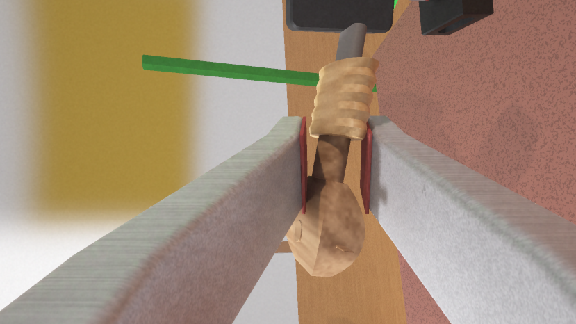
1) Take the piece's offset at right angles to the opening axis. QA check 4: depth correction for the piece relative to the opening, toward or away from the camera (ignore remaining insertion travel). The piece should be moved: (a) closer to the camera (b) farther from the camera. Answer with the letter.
b
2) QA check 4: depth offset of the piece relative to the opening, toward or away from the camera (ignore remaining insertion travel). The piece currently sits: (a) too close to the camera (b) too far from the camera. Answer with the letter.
a
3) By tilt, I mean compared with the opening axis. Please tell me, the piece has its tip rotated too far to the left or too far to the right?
Too far to the right.
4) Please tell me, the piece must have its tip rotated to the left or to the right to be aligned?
To the left.
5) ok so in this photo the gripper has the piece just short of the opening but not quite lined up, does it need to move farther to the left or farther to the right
farther to the right
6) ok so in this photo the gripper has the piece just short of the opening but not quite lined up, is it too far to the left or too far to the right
too far to the left
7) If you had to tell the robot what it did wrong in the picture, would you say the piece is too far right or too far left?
I'd say it's too far left.
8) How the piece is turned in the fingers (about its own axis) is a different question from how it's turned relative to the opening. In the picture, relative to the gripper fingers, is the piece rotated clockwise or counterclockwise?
It's rotated clockwise.
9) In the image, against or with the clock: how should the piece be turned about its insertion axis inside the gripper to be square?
against the clock
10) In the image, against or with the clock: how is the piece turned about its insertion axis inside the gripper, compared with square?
with the clock
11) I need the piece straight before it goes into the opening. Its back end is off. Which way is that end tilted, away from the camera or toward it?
Toward the camera.
